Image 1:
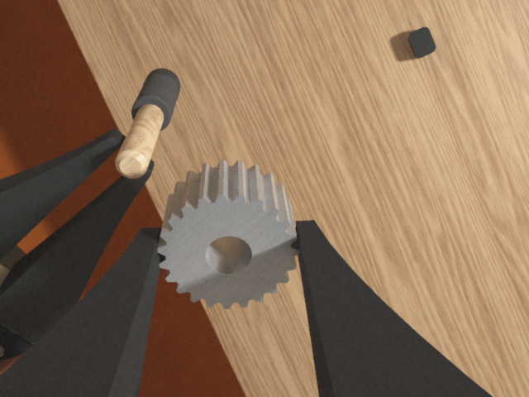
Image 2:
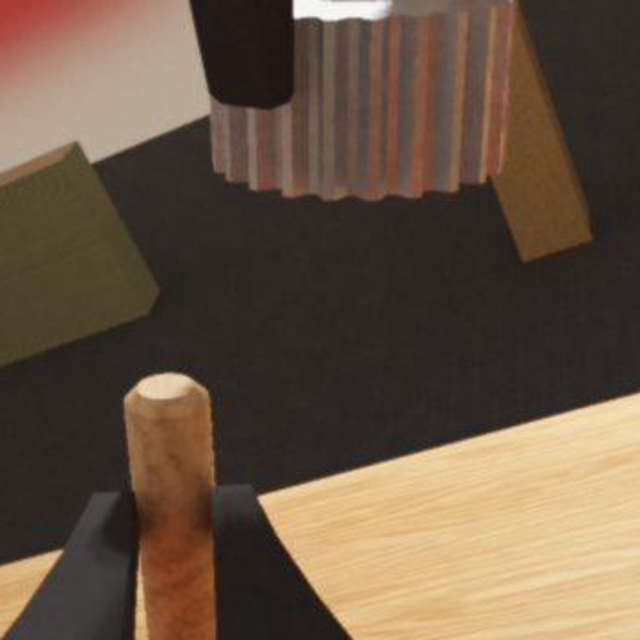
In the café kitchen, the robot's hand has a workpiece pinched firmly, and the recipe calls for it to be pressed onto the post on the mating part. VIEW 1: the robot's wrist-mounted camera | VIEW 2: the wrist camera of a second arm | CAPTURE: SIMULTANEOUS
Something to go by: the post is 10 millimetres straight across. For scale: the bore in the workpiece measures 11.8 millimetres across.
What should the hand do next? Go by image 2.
Move the workpiece 24.0 mm to the left and 20.1 mm nearer to the camera. Then slide it straight on.
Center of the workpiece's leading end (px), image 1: (229, 215)
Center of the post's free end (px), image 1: (130, 166)
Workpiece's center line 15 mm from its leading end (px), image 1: (228, 246)
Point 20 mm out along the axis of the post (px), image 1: (117, 198)
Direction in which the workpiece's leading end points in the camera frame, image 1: [-0.07, -0.49, 0.87]
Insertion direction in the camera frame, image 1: [-0.06, -0.49, 0.87]
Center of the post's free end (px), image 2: (165, 386)
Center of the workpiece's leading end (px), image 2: (357, 159)
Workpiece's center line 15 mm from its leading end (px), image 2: (359, 32)
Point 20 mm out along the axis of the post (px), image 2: (152, 220)
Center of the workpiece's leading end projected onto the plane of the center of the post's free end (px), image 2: (356, 313)
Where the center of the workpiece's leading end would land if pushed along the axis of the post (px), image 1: (230, 182)
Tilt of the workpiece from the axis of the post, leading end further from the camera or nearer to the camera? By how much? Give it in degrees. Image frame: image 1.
0°
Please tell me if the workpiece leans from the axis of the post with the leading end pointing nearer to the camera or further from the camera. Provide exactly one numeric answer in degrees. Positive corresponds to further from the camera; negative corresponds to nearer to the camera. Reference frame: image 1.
0
